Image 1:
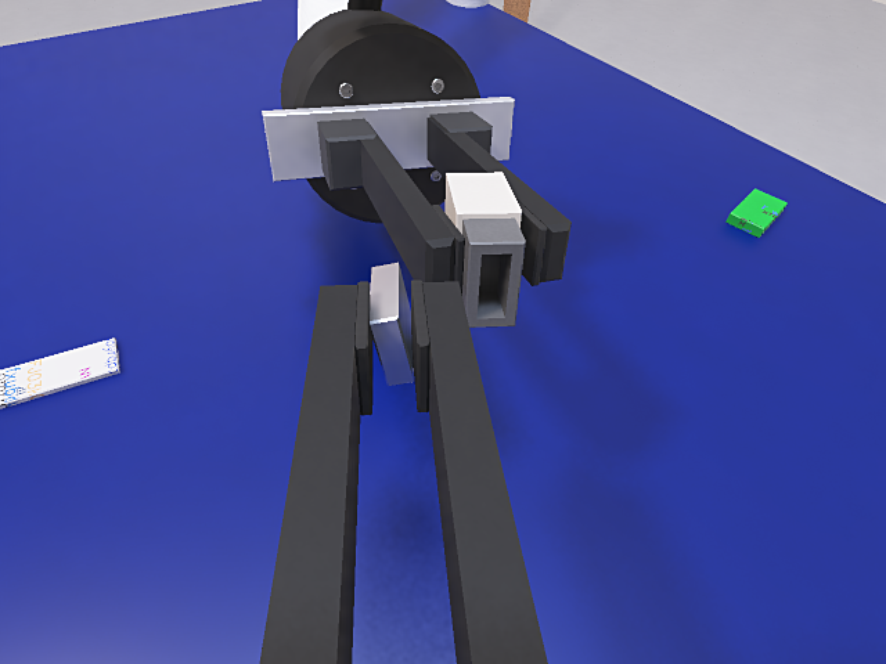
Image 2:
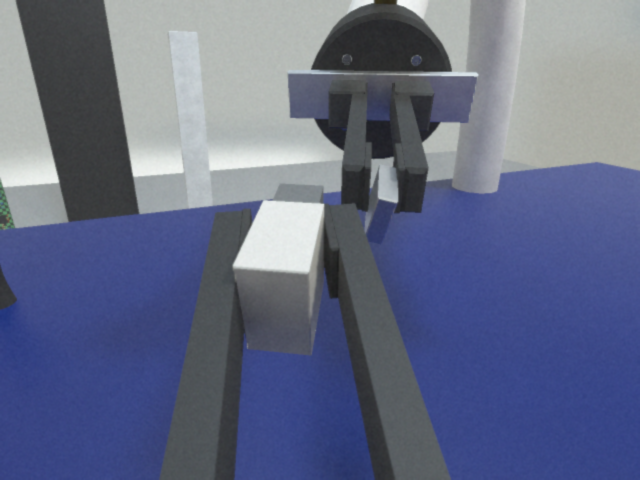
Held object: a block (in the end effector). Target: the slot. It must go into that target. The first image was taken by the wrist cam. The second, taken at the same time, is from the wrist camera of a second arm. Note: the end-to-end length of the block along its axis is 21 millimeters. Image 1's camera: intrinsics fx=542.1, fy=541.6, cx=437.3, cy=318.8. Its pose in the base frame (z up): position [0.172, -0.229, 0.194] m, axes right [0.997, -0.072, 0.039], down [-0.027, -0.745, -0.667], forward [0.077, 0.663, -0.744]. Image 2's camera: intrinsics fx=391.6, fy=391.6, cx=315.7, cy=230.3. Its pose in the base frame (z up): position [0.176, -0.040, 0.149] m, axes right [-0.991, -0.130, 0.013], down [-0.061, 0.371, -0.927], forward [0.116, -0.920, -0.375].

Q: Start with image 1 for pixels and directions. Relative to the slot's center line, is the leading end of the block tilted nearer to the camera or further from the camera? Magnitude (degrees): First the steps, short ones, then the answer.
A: Leading end at (393, 295)
20 mm back along its center line: (392, 351)
If it were straight, that would be at (395, 352)
The difference has a component of 1.2 px nearer to the camera
At about 4.22 px/mm, that's 1.2 / 4.22 = 0.3 mm
Its back end leans asin(0.3 / 20) = 1° that way, so its leading end points further from the camera
Answer: Further, 1 degree

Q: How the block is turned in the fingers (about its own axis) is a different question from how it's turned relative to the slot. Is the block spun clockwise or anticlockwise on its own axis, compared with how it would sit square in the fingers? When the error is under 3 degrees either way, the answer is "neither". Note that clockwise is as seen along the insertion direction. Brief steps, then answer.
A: Across its leading end, its midline runs from (382, 297) to (404, 293)
Square in the fingers, that would run from (382, 295) to (404, 295)
So it's rolled about 11° anticlockwise
Answer: Anticlockwise

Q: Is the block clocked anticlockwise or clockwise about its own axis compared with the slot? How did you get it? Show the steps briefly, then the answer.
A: Across its leading end, its midline runs from (382, 297) to (404, 293)
Matched to the slot, that would run from (382, 295) to (404, 295)
So it's rolled about 11° anticlockwise
Answer: Anticlockwise

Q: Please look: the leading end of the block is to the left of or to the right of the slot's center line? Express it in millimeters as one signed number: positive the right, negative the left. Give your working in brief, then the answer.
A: Leading end at (393, 295), slot at (493, 287)
Gap along the axis ≈ 1.0 mm
Pushed straight in, it lands at (393, 292)
Its miss has a component of 99.6 px to the left
Scale that way ≈ 4.54 px/mm
Offset = 99.6 / 4.54 = 21.9 mm
Answer: -21.9
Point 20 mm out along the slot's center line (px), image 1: (510, 342)
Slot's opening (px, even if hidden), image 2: (303, 217)
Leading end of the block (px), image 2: (380, 222)
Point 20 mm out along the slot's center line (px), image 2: (312, 184)
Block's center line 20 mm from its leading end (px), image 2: (381, 187)
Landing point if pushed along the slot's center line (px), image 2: (380, 224)
